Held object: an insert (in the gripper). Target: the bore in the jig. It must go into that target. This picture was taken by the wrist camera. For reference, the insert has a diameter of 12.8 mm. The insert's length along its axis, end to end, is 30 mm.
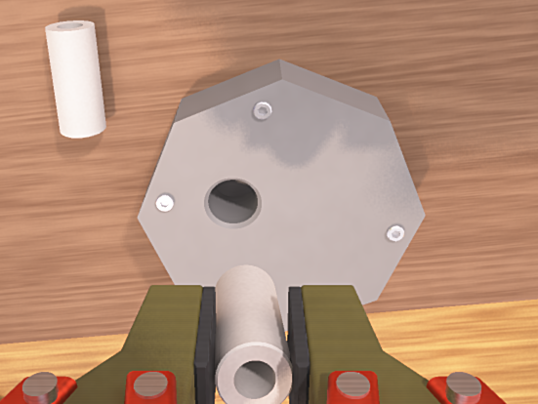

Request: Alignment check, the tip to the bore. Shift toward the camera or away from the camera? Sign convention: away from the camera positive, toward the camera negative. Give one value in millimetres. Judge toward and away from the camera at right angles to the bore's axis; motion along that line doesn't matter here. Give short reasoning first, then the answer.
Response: Tip at [244, 294], bore at [232, 203]
Gap along the axis ≈ 44.2 mm
Pushed straight in, it lands at [246, 192]
Its miss has a component of 11.8 px toward the camera
Scale that way ≈ 3.22 px/mm
Offset = 11.8 / 3.22 = 3.7 mm
So: +3.7
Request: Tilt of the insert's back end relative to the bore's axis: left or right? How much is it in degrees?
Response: Right, 3 deg
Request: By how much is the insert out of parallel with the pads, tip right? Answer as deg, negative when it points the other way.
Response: -4
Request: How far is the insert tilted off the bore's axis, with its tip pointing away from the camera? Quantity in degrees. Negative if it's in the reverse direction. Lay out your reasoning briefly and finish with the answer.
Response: If it were straight, the insert would be seen about 37° from end-on
It's seen about 26° from end-on
Its back end leans 37 - 26 = 11° toward the camera, so its tip points away from the camera
So: +11
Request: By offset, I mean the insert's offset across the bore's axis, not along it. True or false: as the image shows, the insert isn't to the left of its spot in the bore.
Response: True
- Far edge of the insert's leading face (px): [244, 322]
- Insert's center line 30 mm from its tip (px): [254, 379]
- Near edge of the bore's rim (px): [233, 181]
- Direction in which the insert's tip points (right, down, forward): [-0.06, -0.17, 0.98]
